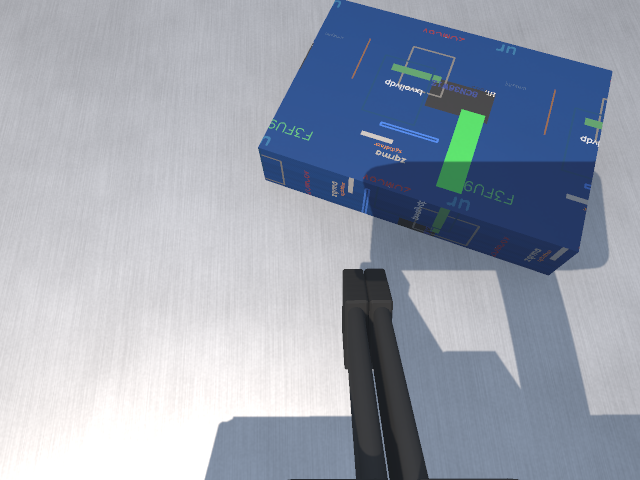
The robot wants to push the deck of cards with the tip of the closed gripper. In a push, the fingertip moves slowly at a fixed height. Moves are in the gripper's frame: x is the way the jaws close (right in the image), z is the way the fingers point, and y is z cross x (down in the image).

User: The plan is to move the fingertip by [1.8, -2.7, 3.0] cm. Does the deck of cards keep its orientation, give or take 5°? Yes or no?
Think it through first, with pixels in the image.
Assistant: The push goes from [362, 300] to [416, 169].
In the image, it goes mostly up.
The center of mass is at [435, 126]. Projected to the push's height, it's at [437, 118].
The push's line passes through the center of mass.
Pushing up, through the center of mass, slides it with almost no turn.
Answer: Yes

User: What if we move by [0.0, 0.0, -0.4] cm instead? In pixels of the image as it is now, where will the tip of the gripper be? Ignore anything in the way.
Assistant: [363, 307]
